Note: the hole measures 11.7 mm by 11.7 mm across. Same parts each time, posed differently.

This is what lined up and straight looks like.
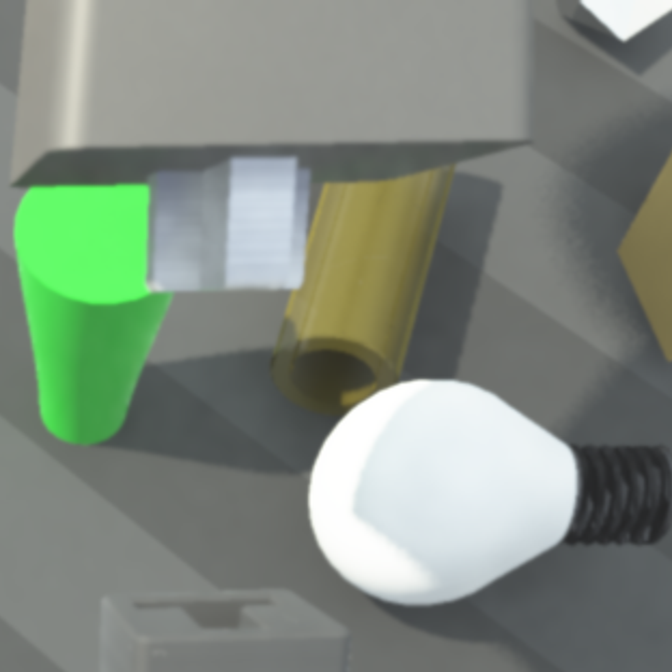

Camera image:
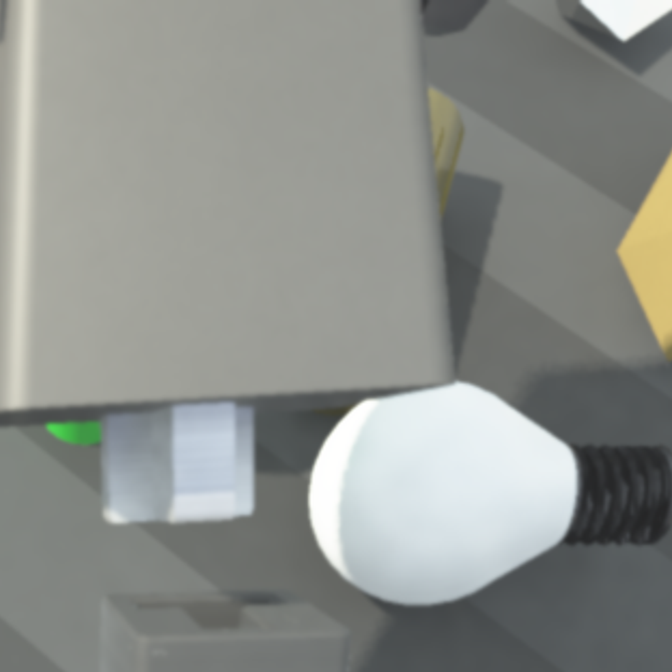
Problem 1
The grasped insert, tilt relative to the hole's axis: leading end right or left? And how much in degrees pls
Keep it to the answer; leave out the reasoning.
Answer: 3° right
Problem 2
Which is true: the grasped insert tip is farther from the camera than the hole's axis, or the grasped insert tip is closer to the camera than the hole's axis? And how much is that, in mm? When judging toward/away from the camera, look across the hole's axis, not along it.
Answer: 2.0 mm closer
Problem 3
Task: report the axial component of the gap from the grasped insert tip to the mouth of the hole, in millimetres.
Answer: 7.6

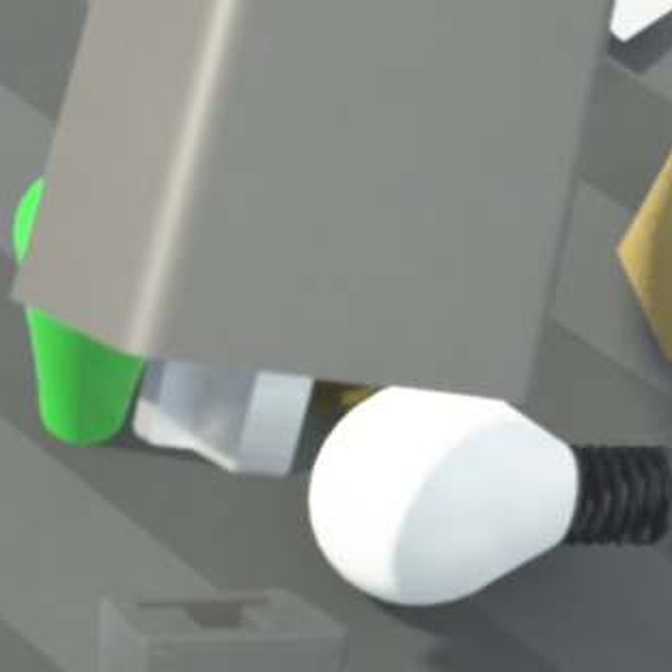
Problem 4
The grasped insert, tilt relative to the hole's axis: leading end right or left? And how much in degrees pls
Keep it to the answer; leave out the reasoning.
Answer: 11° left
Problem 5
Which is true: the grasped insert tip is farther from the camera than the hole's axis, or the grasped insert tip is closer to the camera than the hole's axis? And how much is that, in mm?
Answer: 0.0 mm
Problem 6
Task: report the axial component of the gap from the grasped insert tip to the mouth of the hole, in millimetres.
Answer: 12.1

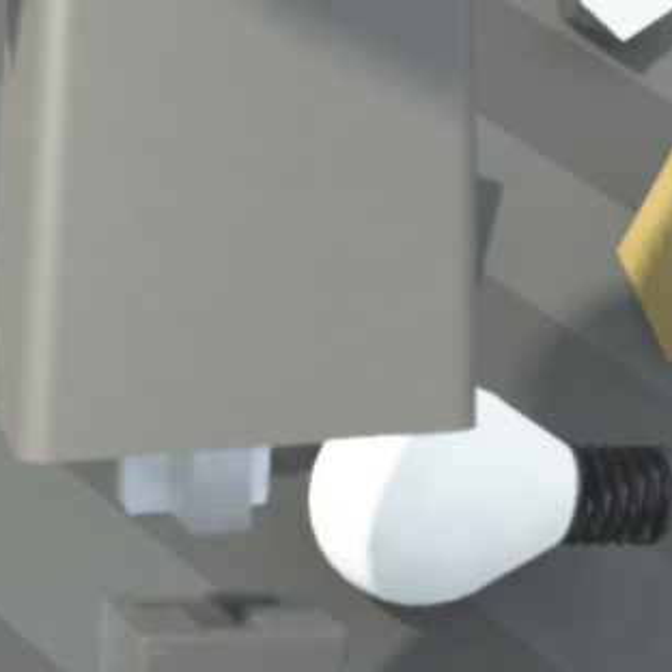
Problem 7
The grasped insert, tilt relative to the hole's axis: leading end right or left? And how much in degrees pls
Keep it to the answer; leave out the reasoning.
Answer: 1° right
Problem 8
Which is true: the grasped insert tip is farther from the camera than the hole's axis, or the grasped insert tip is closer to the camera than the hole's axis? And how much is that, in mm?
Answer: 0.5 mm closer
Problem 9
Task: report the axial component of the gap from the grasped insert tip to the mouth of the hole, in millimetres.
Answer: 7.7

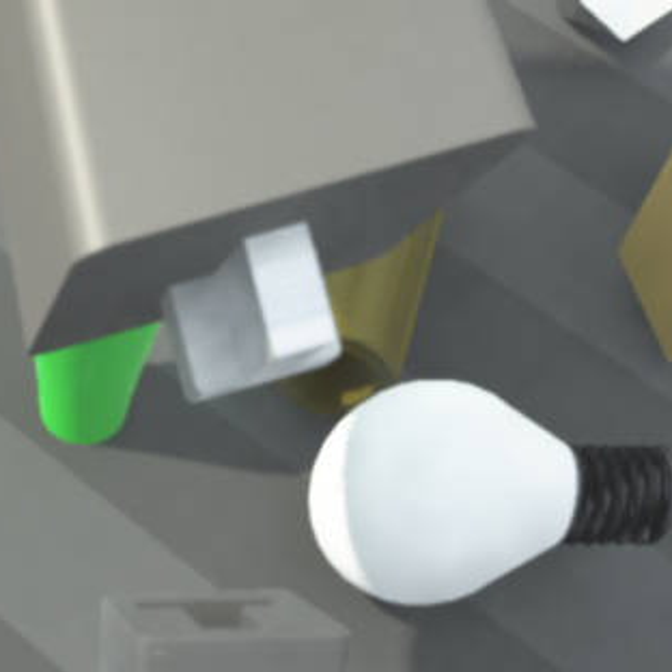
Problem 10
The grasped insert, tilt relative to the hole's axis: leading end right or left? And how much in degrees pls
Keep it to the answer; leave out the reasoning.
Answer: 18° right
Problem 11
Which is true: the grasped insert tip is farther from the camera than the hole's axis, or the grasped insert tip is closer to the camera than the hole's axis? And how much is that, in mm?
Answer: 1.7 mm closer
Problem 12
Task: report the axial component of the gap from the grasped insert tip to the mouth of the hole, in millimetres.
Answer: 18.7
